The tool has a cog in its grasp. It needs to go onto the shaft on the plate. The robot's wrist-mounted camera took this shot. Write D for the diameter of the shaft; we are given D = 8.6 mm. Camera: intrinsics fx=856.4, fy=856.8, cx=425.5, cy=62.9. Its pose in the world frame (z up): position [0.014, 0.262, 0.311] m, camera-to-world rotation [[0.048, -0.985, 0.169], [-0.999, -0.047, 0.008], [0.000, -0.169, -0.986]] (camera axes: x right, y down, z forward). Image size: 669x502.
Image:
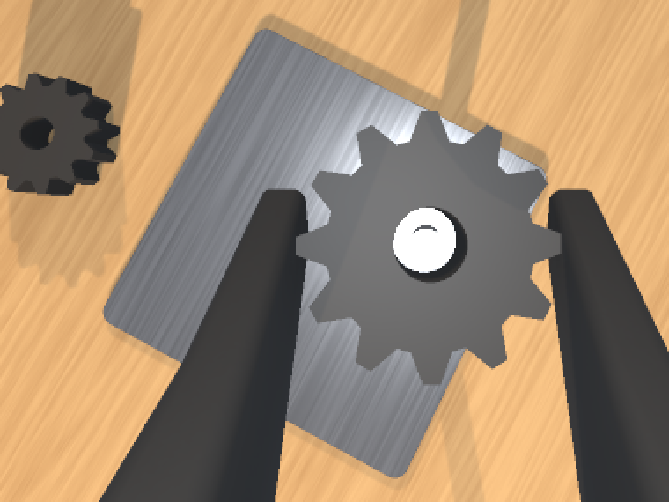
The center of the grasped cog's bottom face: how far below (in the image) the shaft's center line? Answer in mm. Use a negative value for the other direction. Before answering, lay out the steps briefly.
Leading end at (424, 239), shaft at (425, 248)
Gap along the axis ≈ 64.2 mm
Pushed straight on, it lands at (424, 230)
Its miss has a component of 18.3 px toward the top of the picture
Scale that way ≈ 4.5 px/mm
Offset = 18.3 / 4.5 = 4.1 mm
So: -4.1

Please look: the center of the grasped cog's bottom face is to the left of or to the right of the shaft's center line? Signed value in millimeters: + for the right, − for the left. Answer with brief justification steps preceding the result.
Leading end at (424, 239), shaft at (425, 248)
Gap along the axis ≈ 64.2 mm
Pushed straight on, it lands at (424, 230)
Its miss has a component of 1.1 px to the left
Scale that way ≈ 4.41 px/mm
Offset = 1.1 / 4.41 = 0.2 mm
So: -0.2

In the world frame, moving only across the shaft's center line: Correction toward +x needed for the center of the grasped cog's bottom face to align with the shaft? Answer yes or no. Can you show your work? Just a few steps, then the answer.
Move to the right ≈ 0.2 mm, along [0.05, -1.00, 0.00]
Move toward the bottom of the picture ≈ 4.1 mm, along [-1.00, -0.05, 0.00]
x: 0.2 × 0.05 + 4.1 × -1.0 = -4.1 mm
So: No

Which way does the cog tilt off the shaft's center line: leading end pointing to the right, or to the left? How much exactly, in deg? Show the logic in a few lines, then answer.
Leading end at (424, 239)
10 mm back along its center line: (427, 242)
If it were straight, that would be at (423, 241)
The difference has a component of 3.4 px to the right
At about 7.05 px/mm, that's 3.4 / 7.05 = 0.5 mm
Its tail end leans asin(0.5 / 10) = 3° that way, so its leading end points to the left
So: 3 degrees left

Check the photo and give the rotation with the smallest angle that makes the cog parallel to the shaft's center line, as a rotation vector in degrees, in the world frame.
[-3, 0, 0]

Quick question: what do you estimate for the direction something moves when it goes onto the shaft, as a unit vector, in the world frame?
[0.00, 0.00, -1.00]

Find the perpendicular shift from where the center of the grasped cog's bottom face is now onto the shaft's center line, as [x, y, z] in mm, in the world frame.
[-4.1, -0.4, 0.0]
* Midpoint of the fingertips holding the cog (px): (427, 218)
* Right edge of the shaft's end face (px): (444, 248)
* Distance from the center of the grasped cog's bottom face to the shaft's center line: 4.1 mm
